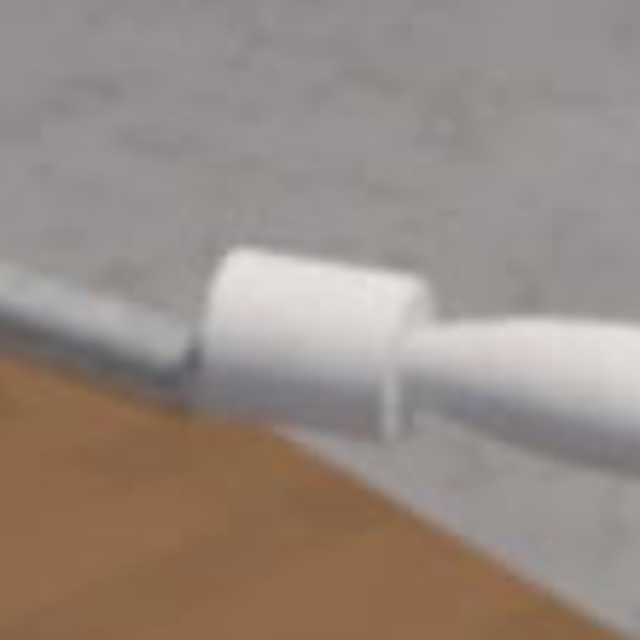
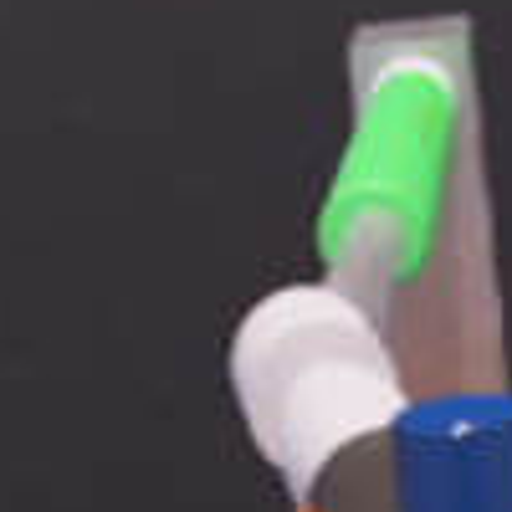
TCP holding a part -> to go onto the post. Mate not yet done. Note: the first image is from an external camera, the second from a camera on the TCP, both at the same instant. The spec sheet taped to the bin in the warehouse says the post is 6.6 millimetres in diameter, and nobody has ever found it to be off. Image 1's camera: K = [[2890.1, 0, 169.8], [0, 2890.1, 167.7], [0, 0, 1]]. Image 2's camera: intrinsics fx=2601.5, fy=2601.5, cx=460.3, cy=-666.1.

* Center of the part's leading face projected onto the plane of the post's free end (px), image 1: (203, 324)
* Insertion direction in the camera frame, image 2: [0.03, 0.12, 0.99]
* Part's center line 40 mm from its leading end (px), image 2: (375, 493)
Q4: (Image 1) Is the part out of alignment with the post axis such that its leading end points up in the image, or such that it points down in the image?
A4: Down
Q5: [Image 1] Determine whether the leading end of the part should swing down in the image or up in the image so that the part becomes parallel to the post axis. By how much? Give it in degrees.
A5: Up, 8 degrees
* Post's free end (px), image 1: (208, 379)
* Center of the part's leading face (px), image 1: (224, 331)
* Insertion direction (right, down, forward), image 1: [-0.84, -0.25, 0.48]
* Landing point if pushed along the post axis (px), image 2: (305, 356)
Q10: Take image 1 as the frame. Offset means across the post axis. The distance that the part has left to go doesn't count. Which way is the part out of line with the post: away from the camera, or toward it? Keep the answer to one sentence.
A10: It is out of line toward the camera.
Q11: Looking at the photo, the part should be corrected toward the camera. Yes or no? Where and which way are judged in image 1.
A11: No
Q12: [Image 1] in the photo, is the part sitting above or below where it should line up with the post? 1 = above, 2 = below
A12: 1
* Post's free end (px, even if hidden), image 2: (322, 415)
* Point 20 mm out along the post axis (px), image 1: (463, 464)
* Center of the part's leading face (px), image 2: (303, 362)
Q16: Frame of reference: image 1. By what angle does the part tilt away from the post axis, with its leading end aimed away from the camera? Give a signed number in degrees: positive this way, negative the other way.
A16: -10
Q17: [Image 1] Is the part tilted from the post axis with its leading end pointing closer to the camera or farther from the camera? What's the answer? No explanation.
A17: Closer
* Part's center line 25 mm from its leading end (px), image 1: (581, 393)
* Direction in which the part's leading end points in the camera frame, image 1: [-0.94, -0.15, 0.32]
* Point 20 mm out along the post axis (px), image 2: (299, 494)
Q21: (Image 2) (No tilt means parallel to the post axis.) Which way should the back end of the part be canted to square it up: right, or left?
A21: It should be canted left.
